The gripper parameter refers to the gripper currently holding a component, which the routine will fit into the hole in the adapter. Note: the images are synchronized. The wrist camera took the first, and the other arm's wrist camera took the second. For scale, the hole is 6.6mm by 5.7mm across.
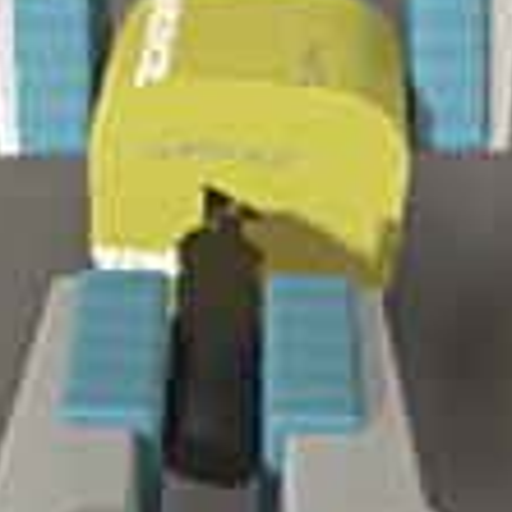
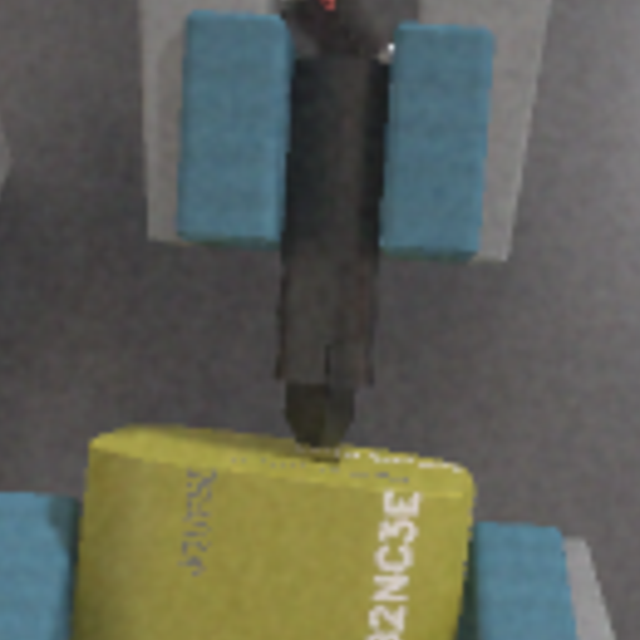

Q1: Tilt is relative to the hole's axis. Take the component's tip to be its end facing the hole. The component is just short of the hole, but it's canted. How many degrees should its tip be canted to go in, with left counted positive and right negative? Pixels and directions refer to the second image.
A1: +3.4°
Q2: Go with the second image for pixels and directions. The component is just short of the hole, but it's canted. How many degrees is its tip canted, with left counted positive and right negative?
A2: -3.4°
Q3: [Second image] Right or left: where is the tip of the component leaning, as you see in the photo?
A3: right
